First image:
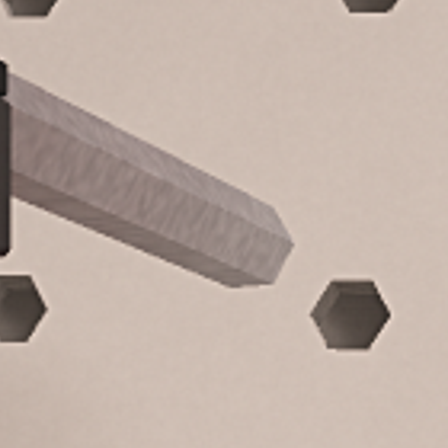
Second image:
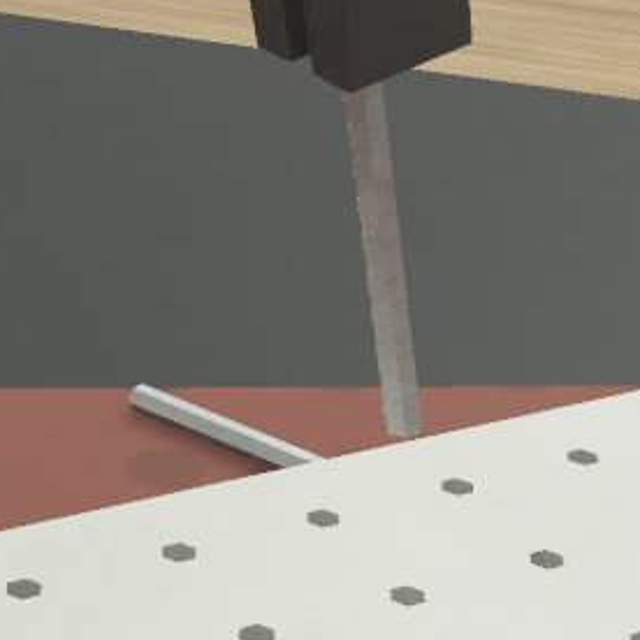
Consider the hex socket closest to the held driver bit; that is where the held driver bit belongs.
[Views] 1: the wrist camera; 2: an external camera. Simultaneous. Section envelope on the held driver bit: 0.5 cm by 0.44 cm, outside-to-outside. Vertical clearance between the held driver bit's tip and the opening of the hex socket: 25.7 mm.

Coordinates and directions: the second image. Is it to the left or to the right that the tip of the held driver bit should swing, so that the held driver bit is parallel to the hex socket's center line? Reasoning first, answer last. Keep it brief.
Tip at (404, 427)
30 mm back along its center line: (378, 221)
If it were straight, that would be at (424, 207)
The difference has a component of 43.5 px to the left
At about 8.37 px/mm, that's 43.5 / 8.37 = 5.2 mm
Its back end leans asin(5.2 / 30) = 10° that way, so its tip points to the right
=> left

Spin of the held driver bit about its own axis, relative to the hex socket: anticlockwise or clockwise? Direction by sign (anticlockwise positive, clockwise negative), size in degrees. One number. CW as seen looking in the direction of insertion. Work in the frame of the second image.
+4

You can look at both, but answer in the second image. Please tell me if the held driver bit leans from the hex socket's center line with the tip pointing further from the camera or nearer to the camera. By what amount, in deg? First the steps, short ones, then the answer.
If it were straight, the held driver bit would be seen about 63° from end-on
It's seen about 55° from end-on
Its back end leans 63 - 55 = 8° nearer to the camera, so its tip points further from the camera
=> further, 8°

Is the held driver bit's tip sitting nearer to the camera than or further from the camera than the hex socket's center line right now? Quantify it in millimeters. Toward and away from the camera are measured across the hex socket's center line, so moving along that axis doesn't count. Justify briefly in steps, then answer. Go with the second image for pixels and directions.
Tip at (404, 427), hex socket at (407, 595)
Gap along the axis ≈ 25.7 mm
Pushed straight in, it lands at (387, 601)
Its miss has a component of 7.9 px nearer to the camera
Scale that way ≈ 4.06 px/mm
Offset = 7.9 / 4.06 = 1.9 mm
=> nearer, 1.9 mm

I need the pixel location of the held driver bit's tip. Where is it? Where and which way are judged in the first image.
(253, 248)

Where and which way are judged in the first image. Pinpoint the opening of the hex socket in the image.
(350, 314)

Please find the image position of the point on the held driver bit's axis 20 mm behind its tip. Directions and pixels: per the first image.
(117, 185)

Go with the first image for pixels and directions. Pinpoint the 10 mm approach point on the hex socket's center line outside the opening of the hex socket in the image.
(336, 290)

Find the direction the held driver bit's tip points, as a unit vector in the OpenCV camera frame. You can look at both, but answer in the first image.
[0.50, 0.00, 0.87]

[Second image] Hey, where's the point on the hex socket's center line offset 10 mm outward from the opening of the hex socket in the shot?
(413, 530)

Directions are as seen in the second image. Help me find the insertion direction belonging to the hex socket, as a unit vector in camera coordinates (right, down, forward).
[-0.05, 0.91, 0.40]

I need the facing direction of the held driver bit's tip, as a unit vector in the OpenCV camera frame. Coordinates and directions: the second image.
[0.14, 0.85, 0.51]

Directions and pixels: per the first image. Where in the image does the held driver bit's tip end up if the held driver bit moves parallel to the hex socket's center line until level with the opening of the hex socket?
(300, 316)

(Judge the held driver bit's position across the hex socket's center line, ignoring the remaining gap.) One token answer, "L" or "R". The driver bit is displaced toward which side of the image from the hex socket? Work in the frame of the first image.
L

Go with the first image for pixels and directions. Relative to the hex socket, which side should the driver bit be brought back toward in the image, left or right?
Right
